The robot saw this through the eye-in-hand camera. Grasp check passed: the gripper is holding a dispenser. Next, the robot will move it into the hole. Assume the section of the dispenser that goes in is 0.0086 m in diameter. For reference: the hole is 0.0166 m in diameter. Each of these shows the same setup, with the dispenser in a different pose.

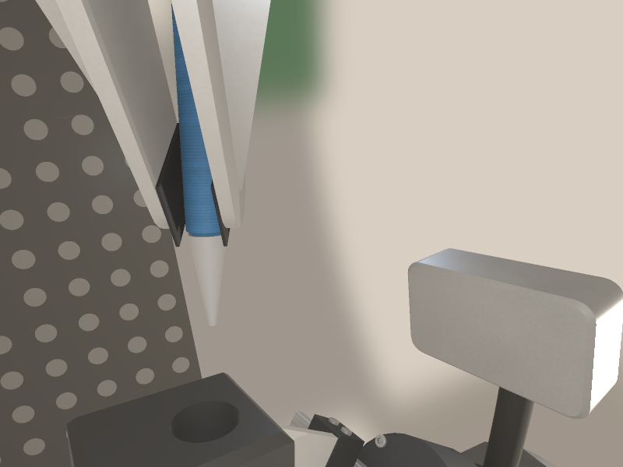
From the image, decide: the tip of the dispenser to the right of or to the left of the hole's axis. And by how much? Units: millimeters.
Right, 2.7 mm
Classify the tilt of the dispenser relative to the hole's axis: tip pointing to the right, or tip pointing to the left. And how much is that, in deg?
Right, 0.4°
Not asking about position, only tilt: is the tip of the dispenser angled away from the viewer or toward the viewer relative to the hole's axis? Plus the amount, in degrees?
Away, 0.3°

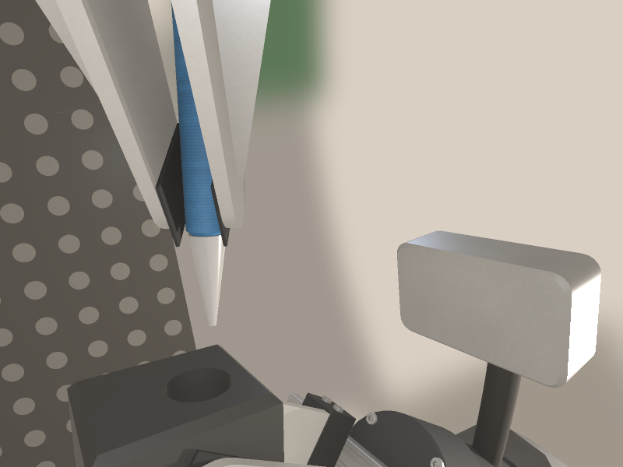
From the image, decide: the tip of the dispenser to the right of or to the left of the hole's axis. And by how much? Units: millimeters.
Right, 3.9 mm
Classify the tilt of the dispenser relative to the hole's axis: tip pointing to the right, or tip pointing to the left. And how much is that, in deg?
Right, 0.3°

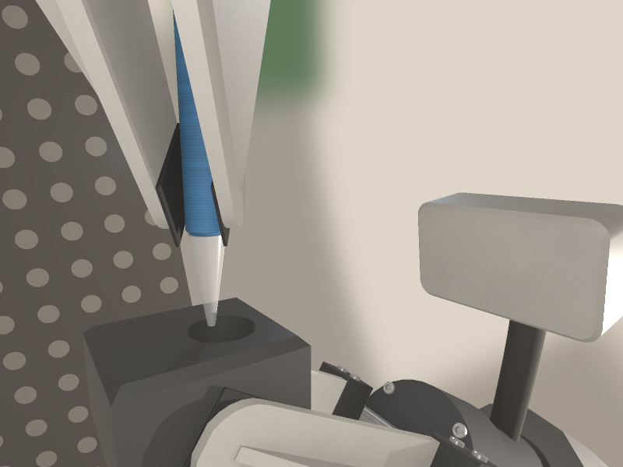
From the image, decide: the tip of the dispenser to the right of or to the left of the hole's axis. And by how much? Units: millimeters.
Left, 2.4 mm
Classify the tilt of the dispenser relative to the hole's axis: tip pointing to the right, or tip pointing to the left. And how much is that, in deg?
Right, 0.2°
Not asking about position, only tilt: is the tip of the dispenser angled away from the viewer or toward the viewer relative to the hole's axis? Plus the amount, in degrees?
Toward, 0.2°

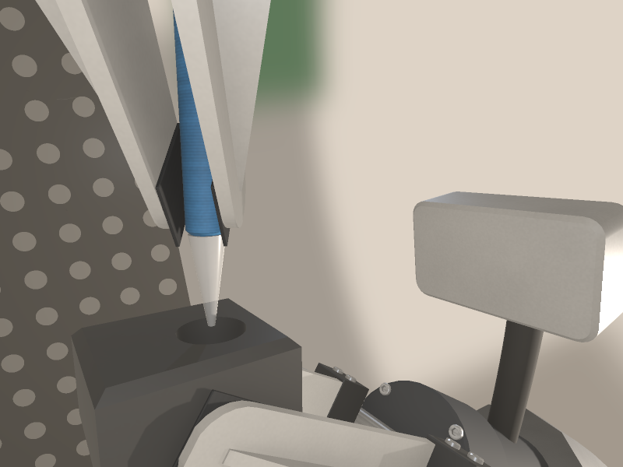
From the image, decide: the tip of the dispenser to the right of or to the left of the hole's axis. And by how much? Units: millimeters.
0.0 mm
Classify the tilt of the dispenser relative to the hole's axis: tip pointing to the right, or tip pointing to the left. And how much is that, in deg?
0.0°
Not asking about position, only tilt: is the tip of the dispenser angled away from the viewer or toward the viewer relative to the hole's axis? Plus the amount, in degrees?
0.0°

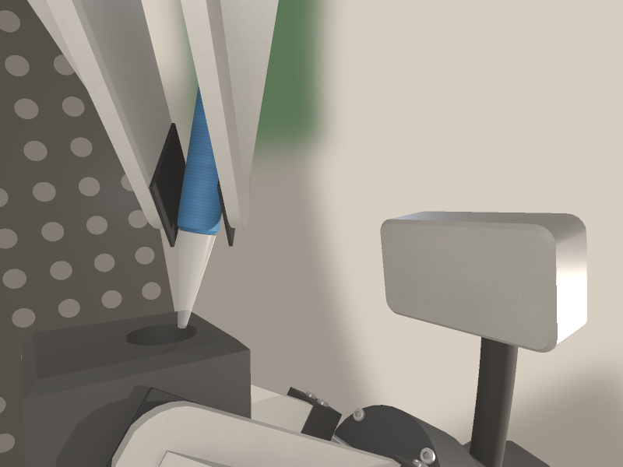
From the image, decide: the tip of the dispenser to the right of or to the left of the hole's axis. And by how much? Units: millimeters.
Right, 4.4 mm
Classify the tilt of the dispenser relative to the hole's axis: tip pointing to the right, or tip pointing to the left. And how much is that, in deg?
Left, 10.1°
